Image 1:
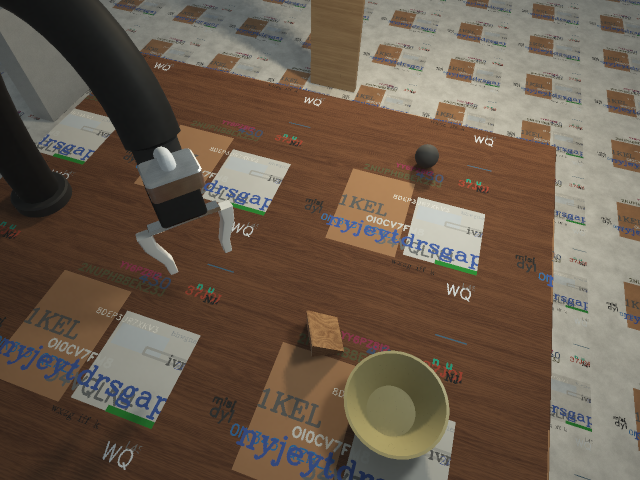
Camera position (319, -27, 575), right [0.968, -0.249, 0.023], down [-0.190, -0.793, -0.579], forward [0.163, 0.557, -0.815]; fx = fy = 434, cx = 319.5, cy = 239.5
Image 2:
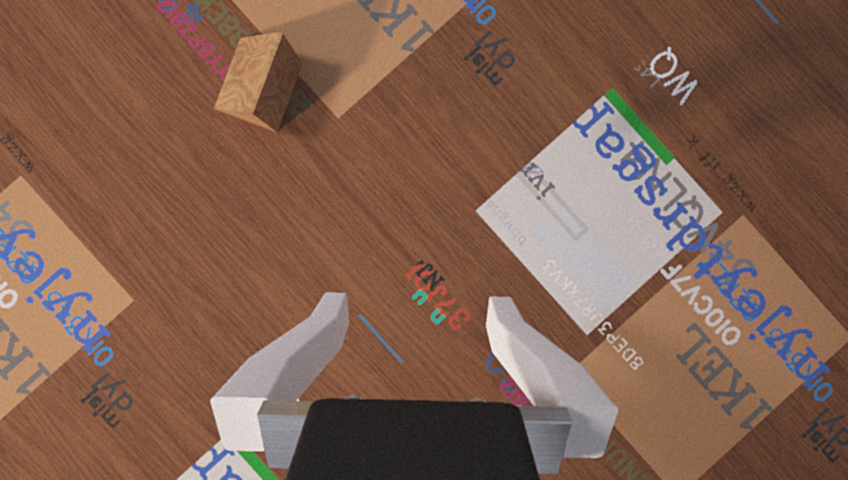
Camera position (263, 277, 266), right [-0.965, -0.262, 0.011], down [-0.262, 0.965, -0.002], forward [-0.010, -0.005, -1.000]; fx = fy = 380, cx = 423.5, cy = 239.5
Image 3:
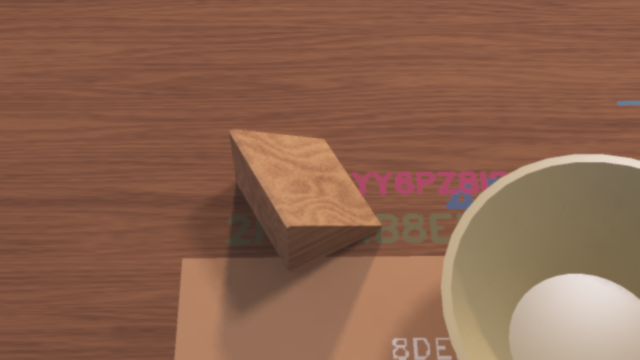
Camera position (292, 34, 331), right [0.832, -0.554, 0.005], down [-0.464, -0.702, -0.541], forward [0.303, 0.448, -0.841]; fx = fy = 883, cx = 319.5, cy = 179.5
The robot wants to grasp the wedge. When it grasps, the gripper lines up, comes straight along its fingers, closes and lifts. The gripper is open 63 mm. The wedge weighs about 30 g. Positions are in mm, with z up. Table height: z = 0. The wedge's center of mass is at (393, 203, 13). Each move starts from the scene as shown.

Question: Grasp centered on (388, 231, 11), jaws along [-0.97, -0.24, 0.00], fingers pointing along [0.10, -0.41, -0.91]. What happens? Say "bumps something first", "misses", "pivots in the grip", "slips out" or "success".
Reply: slips out

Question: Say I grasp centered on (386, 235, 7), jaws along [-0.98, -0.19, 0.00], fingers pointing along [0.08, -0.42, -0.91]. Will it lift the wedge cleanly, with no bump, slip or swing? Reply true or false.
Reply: false
